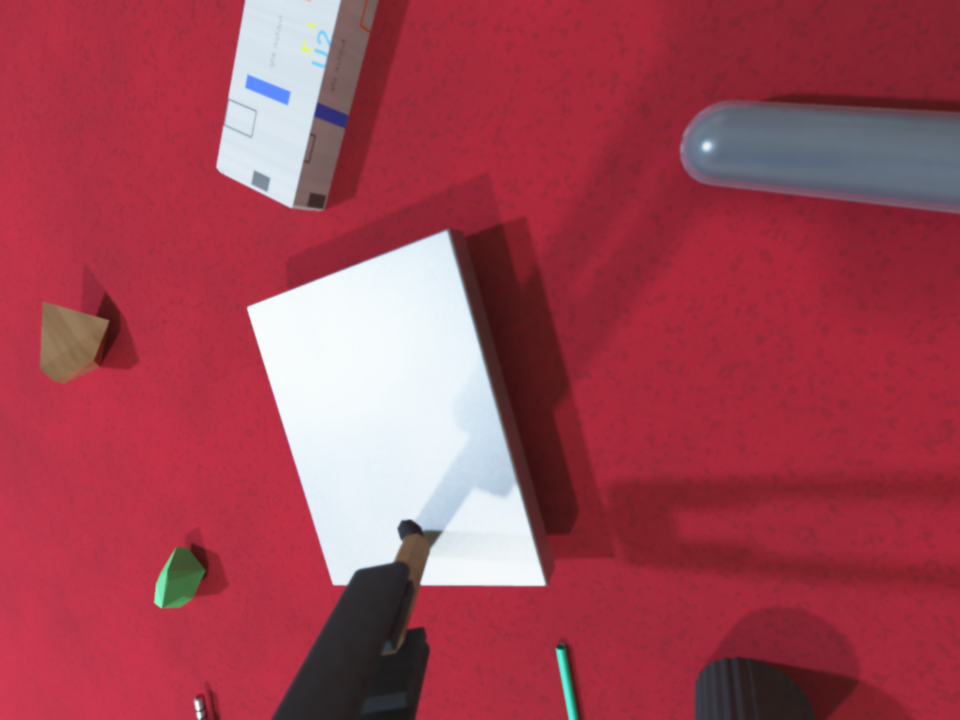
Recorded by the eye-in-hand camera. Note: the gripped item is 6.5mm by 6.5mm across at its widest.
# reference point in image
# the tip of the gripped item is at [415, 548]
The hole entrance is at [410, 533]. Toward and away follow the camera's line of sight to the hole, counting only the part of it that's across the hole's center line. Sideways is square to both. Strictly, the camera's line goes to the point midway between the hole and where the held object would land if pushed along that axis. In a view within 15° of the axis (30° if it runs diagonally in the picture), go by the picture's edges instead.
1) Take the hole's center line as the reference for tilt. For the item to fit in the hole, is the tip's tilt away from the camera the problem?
Yes
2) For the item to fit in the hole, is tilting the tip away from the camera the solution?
No
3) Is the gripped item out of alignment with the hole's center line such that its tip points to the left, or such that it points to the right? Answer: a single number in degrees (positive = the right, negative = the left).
-12
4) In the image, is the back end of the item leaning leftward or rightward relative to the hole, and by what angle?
Rightward, 12°
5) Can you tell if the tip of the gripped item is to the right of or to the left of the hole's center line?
Right
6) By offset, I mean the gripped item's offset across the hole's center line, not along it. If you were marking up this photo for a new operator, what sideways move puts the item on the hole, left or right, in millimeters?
Left, 3.1 mm
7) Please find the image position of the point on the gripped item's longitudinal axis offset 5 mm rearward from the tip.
[410, 559]
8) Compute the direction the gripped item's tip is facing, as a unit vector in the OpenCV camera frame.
[0.07, -0.10, 0.99]
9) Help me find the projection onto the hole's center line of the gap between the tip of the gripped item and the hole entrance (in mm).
2.4
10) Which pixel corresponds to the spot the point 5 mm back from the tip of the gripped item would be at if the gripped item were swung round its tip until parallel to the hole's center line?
[403, 560]
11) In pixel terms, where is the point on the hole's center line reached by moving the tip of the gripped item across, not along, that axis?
[405, 538]
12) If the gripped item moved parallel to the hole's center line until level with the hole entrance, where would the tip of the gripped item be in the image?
[420, 542]
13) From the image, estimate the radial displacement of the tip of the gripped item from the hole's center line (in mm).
3.1
